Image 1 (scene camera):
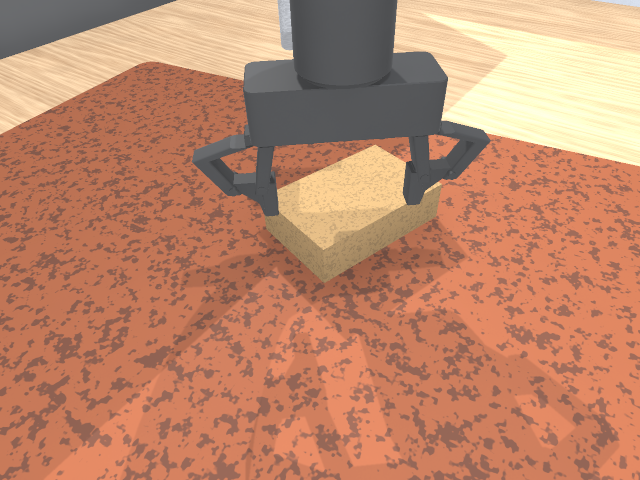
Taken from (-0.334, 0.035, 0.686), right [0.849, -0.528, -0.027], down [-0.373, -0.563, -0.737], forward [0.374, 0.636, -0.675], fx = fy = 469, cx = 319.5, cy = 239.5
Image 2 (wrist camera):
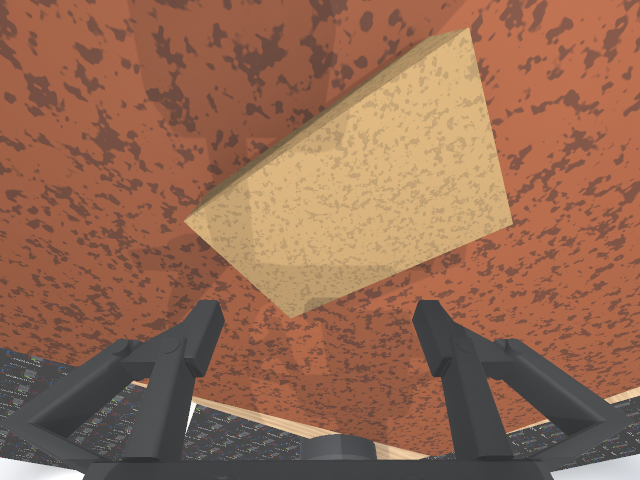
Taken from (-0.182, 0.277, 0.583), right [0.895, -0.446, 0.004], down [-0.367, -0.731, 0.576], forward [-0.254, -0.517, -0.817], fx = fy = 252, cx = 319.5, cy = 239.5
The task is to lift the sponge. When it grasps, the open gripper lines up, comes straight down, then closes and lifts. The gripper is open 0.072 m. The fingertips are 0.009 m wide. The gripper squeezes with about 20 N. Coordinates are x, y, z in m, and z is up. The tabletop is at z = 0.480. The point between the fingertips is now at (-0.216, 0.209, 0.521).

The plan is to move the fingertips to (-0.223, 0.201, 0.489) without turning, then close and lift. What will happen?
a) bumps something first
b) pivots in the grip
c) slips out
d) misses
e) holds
c
